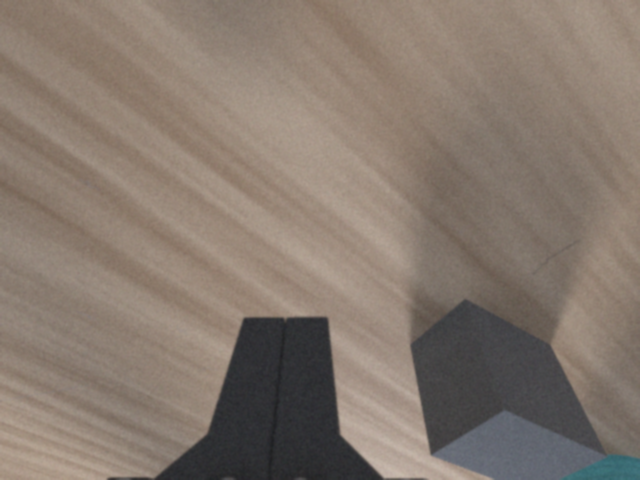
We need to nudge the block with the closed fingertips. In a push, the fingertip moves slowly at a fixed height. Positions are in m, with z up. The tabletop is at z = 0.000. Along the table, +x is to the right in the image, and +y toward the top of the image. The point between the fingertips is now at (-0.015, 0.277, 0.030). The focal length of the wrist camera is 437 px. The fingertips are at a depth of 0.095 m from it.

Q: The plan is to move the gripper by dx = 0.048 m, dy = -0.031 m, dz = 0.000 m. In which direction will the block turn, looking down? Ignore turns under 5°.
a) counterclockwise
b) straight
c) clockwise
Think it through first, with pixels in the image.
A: The push goes from (287, 337) to (478, 419).
In the image, it goes mostly right.
The center of mass is at (497, 394). Projected to the push's height, it's at (510, 433).
The push's line passes through the center of mass.
Pushing right, through the center of mass, slides it with almost no turn.
Answer: b
